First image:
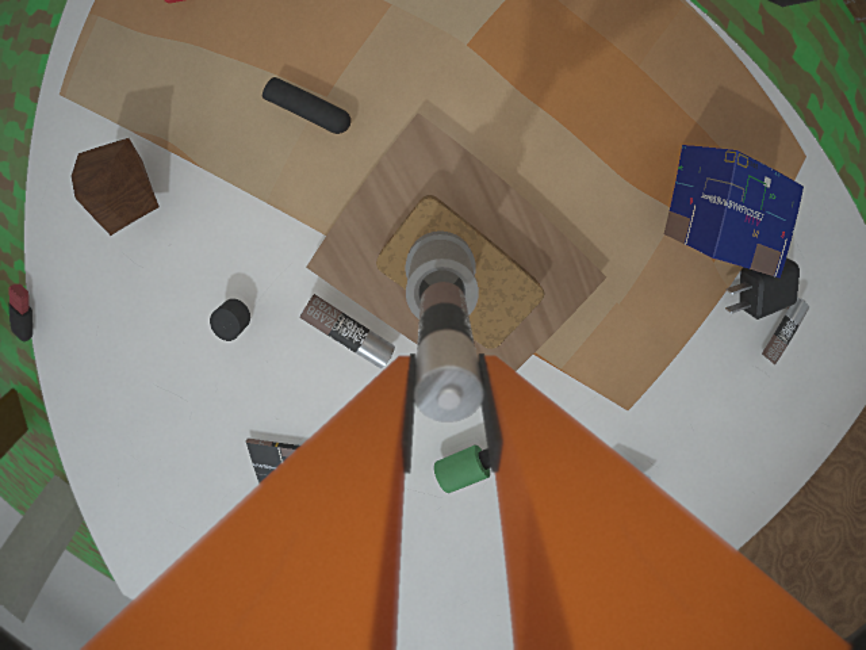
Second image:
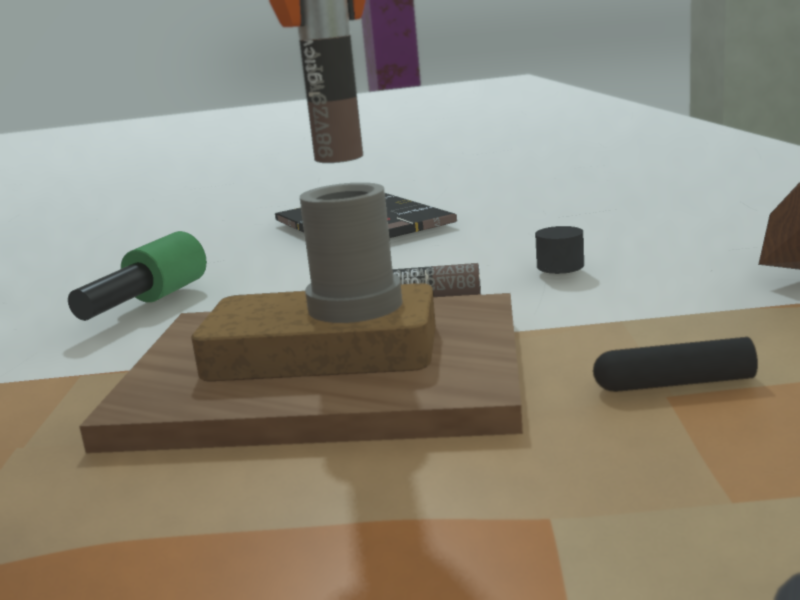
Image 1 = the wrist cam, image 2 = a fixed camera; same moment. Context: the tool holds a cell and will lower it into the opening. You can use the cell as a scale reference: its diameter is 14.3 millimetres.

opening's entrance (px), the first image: (442, 294)
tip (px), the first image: (443, 302)
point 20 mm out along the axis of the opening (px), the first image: (443, 318)
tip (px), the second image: (339, 158)
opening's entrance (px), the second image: (341, 191)
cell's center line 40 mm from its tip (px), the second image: (322, 13)
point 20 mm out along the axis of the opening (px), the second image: (333, 123)
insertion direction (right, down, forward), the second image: [0.09, 0.94, 0.33]
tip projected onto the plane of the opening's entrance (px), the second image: (343, 192)
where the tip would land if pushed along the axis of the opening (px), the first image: (442, 291)
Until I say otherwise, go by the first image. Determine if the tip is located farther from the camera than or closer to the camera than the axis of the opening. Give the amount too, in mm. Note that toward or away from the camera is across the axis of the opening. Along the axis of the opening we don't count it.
closer, 0.8 mm
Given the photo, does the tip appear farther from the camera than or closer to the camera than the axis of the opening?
closer
